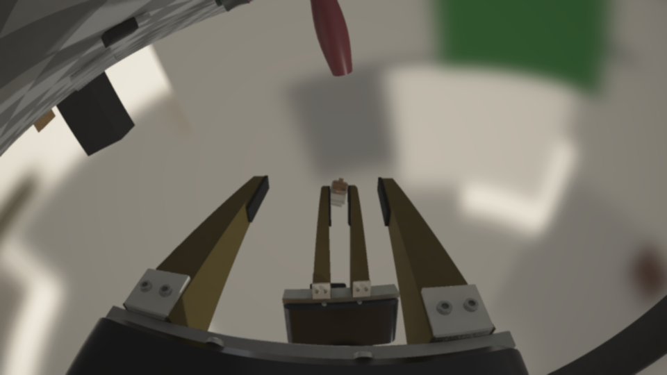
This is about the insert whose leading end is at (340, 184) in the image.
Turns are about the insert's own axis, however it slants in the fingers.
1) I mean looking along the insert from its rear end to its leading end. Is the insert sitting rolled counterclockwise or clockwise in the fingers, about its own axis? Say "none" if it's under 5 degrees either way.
counterclockwise
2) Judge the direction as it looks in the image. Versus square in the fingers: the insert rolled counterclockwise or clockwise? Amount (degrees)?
14 degrees clockwise
